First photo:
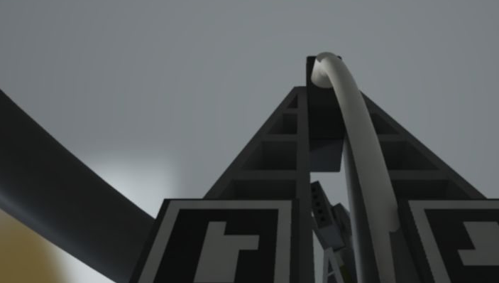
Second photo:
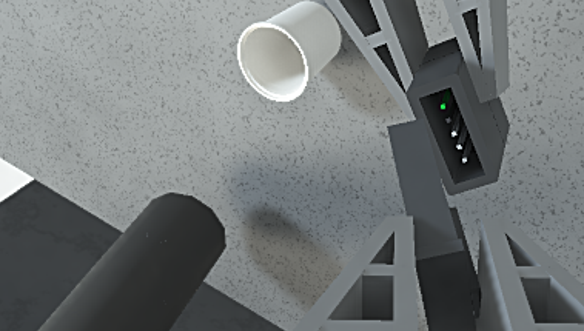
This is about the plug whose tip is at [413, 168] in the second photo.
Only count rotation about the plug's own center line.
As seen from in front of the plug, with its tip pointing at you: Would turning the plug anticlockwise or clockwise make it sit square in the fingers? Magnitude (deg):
Anticlockwise, 11°

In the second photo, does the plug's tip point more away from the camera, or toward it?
Away

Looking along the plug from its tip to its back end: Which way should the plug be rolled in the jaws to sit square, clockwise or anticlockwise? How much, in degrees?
Anticlockwise, 11°

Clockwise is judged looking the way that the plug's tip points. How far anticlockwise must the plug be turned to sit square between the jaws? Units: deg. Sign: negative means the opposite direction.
-11
